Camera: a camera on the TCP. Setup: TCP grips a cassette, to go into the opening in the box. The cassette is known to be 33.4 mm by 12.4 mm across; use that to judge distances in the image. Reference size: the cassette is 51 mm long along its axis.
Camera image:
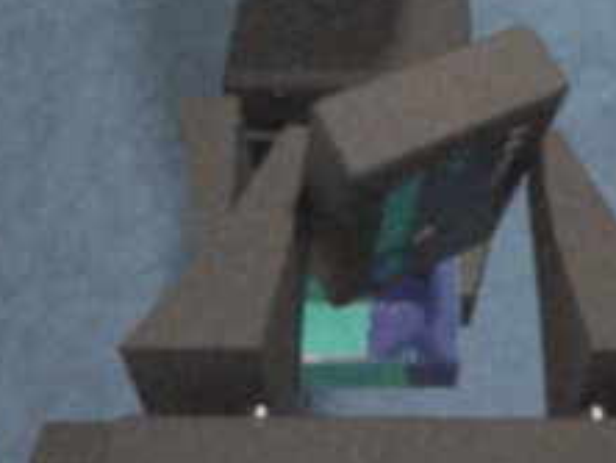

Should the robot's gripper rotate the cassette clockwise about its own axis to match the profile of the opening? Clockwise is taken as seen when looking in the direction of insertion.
Yes
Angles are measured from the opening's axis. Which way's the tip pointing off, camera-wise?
Away from the camera.
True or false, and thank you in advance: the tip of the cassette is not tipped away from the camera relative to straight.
False
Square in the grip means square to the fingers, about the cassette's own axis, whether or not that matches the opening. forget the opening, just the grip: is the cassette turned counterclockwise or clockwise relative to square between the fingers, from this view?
counterclockwise
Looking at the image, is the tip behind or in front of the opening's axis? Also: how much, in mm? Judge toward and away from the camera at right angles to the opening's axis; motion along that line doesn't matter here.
In front, 2 mm
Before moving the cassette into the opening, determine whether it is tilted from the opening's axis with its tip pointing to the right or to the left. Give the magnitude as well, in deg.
Left, 7°
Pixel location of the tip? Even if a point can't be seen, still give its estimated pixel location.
(400, 246)
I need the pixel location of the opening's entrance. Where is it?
(350, 294)
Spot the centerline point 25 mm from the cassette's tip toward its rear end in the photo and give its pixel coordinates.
(418, 185)
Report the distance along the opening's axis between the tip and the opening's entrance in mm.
25 mm
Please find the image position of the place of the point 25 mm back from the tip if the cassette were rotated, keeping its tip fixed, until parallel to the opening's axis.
(398, 181)
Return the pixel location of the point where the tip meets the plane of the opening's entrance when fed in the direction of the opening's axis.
(402, 295)
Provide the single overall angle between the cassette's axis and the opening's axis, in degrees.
7°
